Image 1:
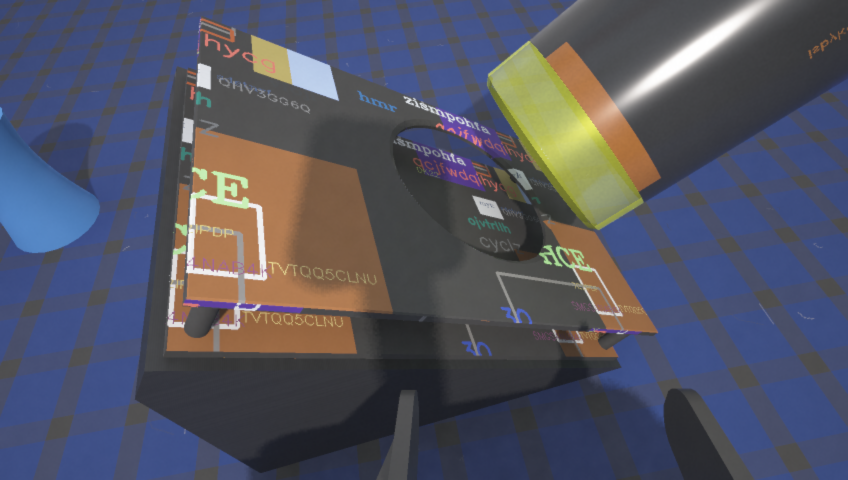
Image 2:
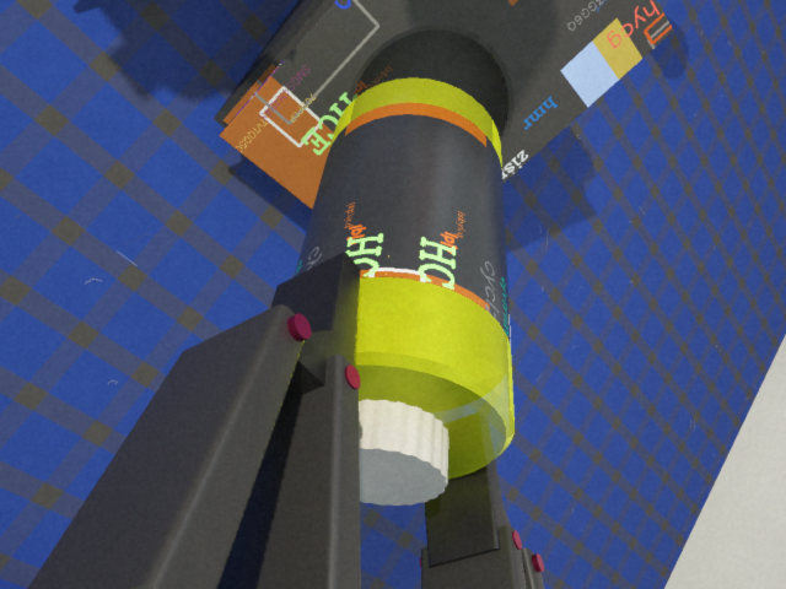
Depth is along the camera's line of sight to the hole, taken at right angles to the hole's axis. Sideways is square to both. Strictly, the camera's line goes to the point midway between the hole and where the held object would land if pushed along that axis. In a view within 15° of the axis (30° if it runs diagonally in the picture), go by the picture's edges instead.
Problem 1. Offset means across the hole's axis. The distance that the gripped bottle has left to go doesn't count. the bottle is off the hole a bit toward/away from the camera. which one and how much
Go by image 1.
away, 6.9 mm
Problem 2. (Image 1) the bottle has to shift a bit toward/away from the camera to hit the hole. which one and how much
toward, 6.9 mm
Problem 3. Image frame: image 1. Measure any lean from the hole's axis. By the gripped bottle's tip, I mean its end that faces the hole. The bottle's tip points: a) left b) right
a
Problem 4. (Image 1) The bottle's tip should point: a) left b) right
b
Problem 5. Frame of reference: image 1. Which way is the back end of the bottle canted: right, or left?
It's canted right.
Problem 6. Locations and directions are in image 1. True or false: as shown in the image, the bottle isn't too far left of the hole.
True
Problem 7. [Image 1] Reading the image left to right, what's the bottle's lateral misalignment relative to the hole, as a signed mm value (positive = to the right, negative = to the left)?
+9.8 mm
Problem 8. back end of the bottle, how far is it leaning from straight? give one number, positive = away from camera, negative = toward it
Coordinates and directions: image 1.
+15°
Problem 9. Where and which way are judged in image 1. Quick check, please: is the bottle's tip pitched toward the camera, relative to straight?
Yes
